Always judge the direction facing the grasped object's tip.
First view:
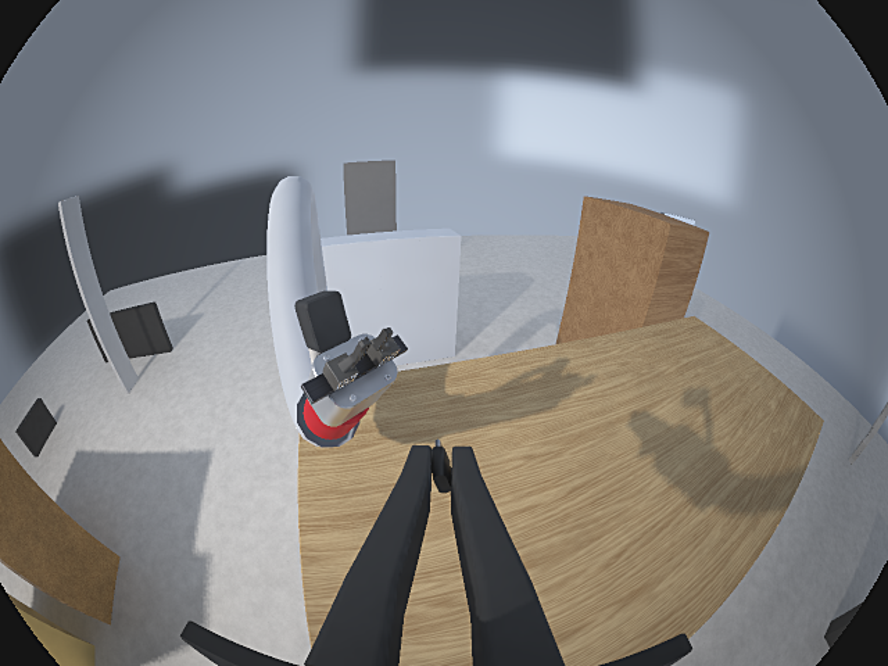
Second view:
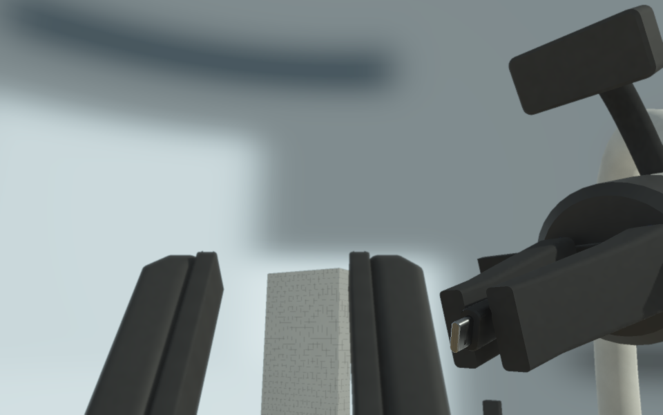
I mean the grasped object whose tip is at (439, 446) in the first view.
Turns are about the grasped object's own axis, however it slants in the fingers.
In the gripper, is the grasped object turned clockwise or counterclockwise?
Clockwise
